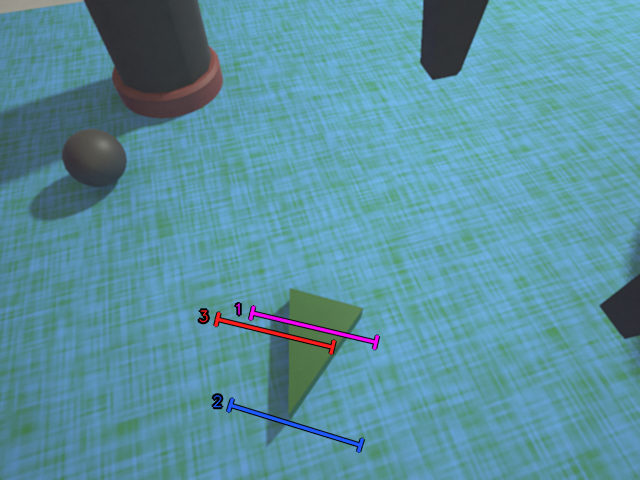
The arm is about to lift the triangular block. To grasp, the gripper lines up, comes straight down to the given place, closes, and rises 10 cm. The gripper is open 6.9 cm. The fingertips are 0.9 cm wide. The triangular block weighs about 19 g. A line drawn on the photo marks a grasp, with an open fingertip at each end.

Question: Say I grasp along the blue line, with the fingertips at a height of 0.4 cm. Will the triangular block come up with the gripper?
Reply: Yes.

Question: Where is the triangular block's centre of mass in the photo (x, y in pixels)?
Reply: (314, 337)
